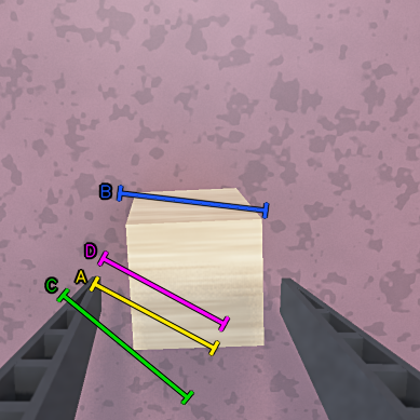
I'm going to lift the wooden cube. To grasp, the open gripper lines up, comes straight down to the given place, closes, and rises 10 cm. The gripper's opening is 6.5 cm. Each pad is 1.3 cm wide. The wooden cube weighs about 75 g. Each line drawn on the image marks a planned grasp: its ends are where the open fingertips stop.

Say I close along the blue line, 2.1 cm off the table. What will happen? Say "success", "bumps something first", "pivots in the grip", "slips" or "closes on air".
success
